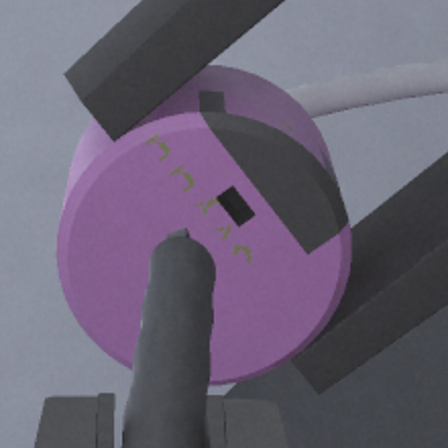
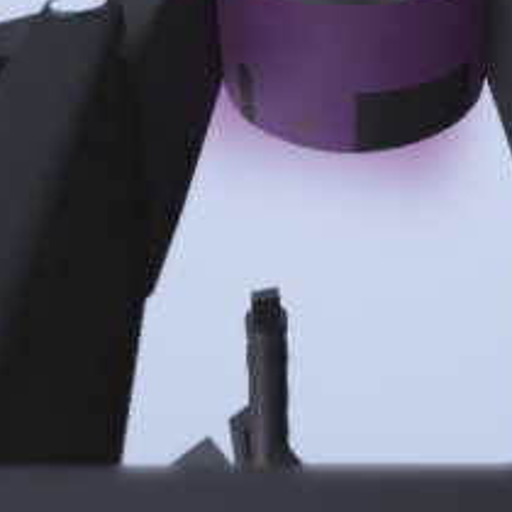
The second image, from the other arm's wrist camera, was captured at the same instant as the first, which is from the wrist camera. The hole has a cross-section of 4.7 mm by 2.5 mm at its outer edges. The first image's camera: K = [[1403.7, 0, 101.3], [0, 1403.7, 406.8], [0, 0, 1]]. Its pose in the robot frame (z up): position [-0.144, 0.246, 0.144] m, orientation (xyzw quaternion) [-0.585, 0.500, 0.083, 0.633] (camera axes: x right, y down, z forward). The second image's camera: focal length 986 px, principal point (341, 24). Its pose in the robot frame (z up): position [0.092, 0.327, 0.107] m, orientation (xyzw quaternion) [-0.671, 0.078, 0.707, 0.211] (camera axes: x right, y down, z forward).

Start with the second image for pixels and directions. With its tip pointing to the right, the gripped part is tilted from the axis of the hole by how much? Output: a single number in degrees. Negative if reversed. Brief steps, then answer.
Tip at (265, 293)
30 mm back along its center line: (269, 417)
If it were straight, that would be at (275, 421)
The difference has a component of 6.5 px to the left
At about 6.03 px/mm, that's 6.5 / 6.03 = 1.1 mm
Its rear end leans asin(1.1 / 30) = 2° that way, so its tip points to the right
=> 2

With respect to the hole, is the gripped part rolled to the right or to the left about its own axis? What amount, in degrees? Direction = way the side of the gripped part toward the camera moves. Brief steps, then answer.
Across its tip, its midline runs from (252, 296) to (278, 291)
Matched to the hole, that would run from (252, 293) to (279, 294)
So it's rolled about 16° to the right
=> 16 degrees right

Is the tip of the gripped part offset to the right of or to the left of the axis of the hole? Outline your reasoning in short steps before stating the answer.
Tip at (265, 293), hole at (330, 109)
Gap along the axis ≈ 34.0 mm
Pushed straight in, it lands at (251, 111)
Its miss has a component of 79.3 px to the left
Scale that way ≈ 7.58 px/mm
Offset = 79.3 / 7.58 = 10.5 mm
=> Left

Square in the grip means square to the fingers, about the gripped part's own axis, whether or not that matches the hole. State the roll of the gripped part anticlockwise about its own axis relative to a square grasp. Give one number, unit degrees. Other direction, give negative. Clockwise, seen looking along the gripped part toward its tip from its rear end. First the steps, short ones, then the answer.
Across its tip, its midline runs from (252, 296) to (278, 291)
Square in the fingers, that would run from (254, 300) to (276, 287)
So it's rolled about 23° anticlockwise
=> 23

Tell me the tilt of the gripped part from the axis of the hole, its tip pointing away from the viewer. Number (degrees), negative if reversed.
-2

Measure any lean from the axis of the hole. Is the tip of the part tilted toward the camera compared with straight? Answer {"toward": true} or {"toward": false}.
{"toward": true}
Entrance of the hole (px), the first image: (235, 206)
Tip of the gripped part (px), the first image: (184, 249)
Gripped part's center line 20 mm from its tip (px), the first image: (174, 339)
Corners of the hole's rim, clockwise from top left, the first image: (215, 197), (232, 185), (256, 215), (238, 227)
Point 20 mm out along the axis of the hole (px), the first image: (242, 273)
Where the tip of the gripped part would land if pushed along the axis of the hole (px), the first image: (183, 137)

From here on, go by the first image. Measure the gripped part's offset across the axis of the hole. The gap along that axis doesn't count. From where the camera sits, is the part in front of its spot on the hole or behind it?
in front

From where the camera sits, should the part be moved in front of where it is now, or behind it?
behind
